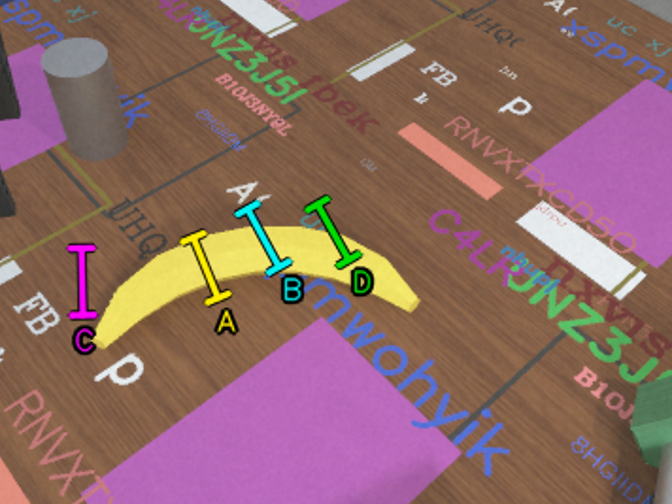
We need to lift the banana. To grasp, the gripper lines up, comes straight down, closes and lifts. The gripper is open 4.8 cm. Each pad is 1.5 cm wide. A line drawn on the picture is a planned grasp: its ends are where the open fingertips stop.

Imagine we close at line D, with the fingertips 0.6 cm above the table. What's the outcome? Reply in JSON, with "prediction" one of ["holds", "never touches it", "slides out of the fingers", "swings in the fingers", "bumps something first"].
{"prediction": "bumps something first"}
